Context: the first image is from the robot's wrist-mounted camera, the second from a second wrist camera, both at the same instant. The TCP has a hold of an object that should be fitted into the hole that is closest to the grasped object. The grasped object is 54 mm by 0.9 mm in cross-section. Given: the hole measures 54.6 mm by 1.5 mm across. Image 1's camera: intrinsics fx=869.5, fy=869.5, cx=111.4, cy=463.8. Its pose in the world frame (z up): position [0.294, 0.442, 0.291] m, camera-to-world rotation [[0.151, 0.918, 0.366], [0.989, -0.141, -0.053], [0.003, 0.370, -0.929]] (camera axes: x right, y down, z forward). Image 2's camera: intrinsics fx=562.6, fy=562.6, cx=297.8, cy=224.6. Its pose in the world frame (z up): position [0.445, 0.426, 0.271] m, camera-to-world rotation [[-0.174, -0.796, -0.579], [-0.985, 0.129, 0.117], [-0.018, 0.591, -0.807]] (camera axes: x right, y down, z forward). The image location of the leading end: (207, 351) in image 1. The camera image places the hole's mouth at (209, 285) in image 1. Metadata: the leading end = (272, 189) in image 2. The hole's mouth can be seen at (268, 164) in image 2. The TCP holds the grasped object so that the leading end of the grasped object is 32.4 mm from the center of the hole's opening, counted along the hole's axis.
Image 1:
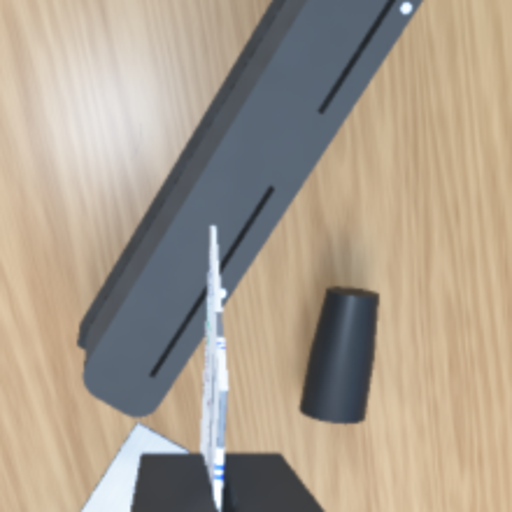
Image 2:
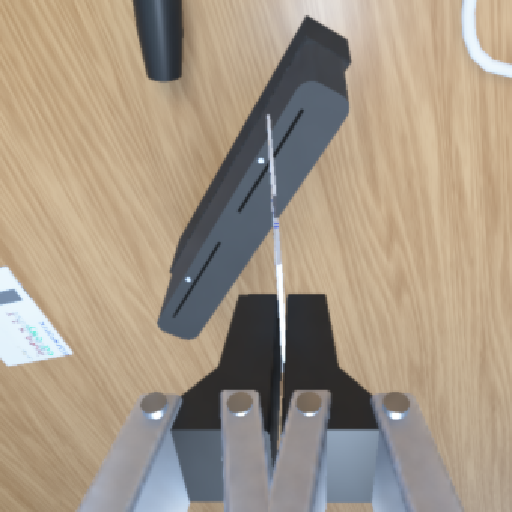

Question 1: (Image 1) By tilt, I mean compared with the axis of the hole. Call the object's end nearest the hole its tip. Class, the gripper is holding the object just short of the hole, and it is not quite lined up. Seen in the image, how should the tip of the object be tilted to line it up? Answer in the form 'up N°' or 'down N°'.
down 6°
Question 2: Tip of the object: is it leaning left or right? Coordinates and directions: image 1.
Right.
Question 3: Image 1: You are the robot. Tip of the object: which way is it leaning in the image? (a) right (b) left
a
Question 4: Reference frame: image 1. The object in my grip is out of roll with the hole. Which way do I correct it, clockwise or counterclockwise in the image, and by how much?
Clockwise, by 31°.
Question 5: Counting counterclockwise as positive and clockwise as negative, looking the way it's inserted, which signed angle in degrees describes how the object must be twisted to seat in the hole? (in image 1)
-31°
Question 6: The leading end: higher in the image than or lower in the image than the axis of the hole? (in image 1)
Lower
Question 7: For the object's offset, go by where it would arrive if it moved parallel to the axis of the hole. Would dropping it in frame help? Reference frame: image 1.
No
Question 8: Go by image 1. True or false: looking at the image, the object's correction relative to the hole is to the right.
True
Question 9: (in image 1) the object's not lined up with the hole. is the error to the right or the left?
to the left
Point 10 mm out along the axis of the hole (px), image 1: (214, 293)
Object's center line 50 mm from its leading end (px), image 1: (209, 456)
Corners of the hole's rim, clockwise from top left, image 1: (268, 188), (273, 191), (155, 376), (150, 373)
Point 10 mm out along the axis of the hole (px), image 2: (267, 177)
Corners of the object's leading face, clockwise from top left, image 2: (266, 119), (269, 118), (276, 252), (274, 252)
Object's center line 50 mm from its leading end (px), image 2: (277, 272)
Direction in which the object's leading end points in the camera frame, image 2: [-0.07, -0.50, 0.86]
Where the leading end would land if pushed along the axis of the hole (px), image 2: (276, 145)
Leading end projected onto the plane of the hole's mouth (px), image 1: (193, 319)
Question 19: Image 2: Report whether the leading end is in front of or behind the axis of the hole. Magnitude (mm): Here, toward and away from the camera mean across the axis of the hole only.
In front, 8.8 mm
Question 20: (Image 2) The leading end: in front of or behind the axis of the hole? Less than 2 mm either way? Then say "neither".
In front
